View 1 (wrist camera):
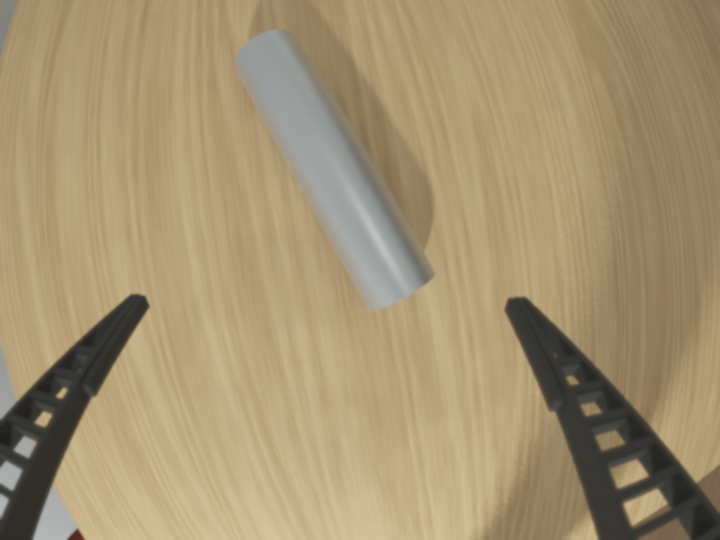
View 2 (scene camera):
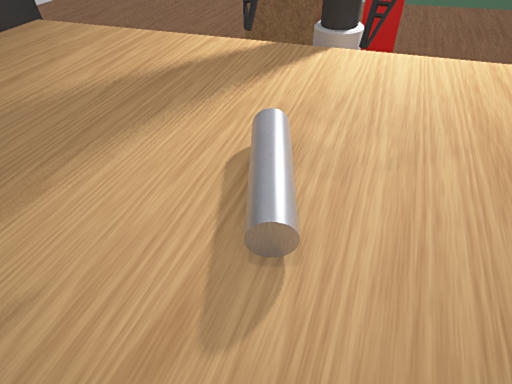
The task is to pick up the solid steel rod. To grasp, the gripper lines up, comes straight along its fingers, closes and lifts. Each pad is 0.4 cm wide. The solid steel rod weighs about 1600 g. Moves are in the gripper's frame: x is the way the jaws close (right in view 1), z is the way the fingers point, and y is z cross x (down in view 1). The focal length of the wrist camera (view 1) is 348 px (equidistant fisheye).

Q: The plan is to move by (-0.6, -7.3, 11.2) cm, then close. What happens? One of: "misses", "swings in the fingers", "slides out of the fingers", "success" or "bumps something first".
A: misses

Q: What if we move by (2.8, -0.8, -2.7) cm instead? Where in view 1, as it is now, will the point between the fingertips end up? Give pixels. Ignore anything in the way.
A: (456, 366)

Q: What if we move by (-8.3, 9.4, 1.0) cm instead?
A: (173, 431)

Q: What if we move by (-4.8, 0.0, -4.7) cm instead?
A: (68, 443)

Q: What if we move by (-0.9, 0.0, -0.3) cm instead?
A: (279, 312)

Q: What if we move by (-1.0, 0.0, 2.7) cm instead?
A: (293, 249)

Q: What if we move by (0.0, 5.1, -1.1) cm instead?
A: (327, 442)

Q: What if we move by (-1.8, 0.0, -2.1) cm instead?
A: (224, 363)

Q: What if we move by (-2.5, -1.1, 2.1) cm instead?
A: (236, 226)
